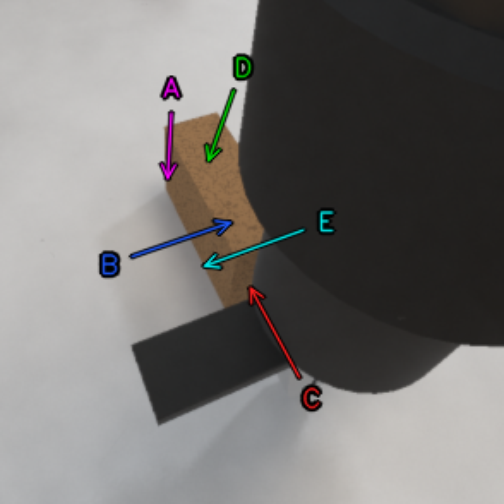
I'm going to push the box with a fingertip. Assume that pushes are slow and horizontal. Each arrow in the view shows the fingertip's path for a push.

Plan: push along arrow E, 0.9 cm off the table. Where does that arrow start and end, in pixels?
From [303, 230] to [205, 265]

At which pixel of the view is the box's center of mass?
[221, 208]

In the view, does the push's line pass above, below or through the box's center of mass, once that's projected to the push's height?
Below it

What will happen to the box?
It slides, and turns clockwise by about 55° (seen from above).
